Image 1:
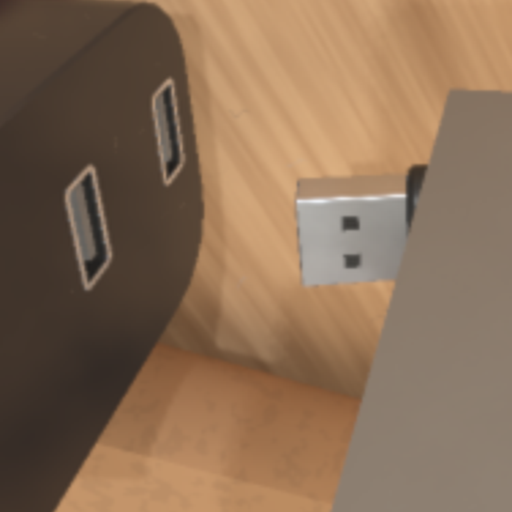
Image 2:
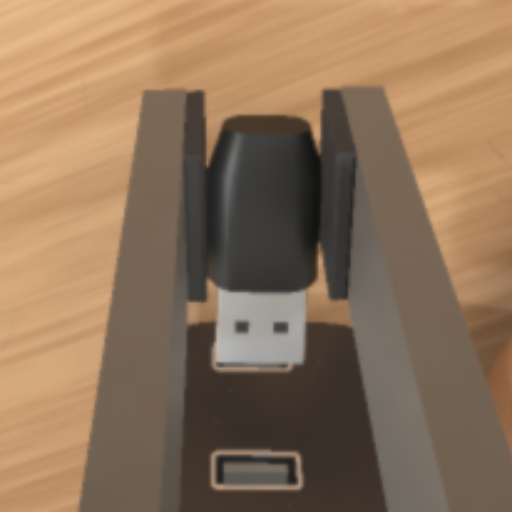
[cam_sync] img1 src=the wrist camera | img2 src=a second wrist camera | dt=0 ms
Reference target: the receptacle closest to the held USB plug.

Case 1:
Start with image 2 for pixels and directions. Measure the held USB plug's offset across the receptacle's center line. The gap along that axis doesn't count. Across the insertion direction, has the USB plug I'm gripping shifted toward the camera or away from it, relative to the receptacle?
It has shifted away from the camera.

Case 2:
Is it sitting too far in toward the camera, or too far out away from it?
Too far out away from it

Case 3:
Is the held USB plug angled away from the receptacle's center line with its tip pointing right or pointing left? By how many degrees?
1° right

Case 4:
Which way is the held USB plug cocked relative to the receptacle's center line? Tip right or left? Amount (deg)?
1° right

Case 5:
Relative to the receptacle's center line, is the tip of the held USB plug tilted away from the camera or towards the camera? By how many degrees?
12° towards
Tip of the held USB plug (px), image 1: [299, 232]
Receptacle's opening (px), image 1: [89, 227]
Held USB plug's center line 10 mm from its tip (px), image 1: [390, 227]
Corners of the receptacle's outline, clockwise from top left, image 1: [90, 169], [108, 258], [87, 285], [67, 194]
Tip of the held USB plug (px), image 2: [259, 353]
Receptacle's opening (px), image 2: [256, 470]
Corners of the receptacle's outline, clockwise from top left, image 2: [215, 454], [295, 455], [298, 486], [215, 485]
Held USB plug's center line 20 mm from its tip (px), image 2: [263, 222]
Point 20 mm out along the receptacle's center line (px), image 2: [260, 374]
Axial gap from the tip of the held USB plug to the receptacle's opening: 23 mm
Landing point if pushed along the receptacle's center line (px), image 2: [254, 462]
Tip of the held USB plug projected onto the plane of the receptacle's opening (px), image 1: [94, 219]

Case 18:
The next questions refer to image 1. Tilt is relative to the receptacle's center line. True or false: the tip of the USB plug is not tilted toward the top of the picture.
True

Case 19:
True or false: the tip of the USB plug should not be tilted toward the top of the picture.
False
